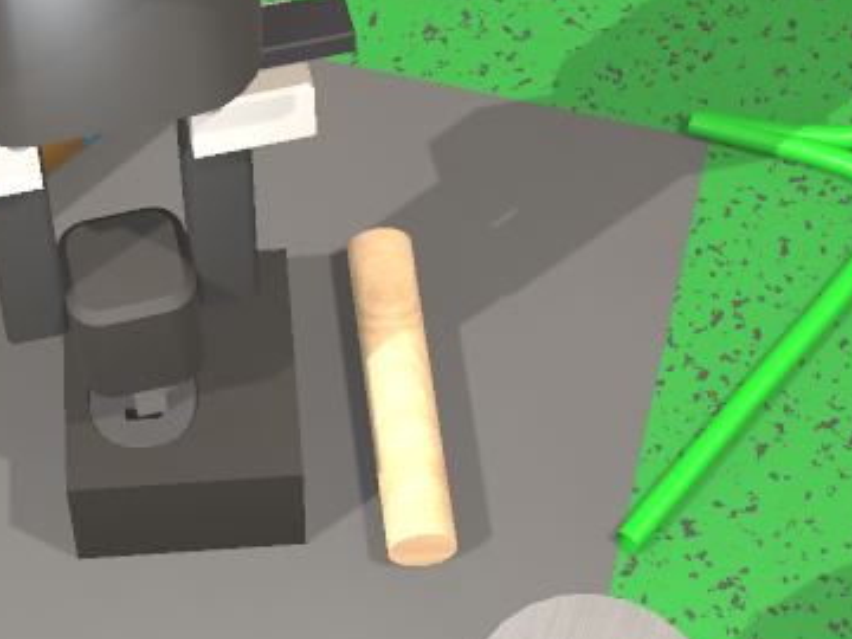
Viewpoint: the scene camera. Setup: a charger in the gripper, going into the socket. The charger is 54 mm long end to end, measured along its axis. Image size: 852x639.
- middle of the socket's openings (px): (142, 387)
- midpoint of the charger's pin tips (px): (146, 384)
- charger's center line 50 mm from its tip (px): (126, 270)
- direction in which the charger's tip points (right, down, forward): [0.04, 0.57, 0.82]
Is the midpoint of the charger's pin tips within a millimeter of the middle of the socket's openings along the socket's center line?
yes
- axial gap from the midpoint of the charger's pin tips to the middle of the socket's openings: 0.6 mm
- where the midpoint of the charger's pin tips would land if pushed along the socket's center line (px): (146, 385)
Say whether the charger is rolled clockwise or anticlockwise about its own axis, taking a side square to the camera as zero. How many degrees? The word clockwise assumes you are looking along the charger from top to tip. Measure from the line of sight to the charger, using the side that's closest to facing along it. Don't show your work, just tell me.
anticlockwise, 2 deg
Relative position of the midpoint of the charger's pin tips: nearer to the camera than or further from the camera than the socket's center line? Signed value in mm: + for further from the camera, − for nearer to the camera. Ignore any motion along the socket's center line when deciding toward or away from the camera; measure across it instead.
+0.1
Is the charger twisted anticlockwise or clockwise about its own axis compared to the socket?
anticlockwise
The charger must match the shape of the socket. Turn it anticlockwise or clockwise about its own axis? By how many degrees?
clockwise, 9 deg
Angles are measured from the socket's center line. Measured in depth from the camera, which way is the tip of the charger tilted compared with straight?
Away from the camera
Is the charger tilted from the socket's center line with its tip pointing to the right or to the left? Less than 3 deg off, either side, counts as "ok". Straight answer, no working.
ok
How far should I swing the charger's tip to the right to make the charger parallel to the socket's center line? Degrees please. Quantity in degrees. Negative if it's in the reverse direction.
-1
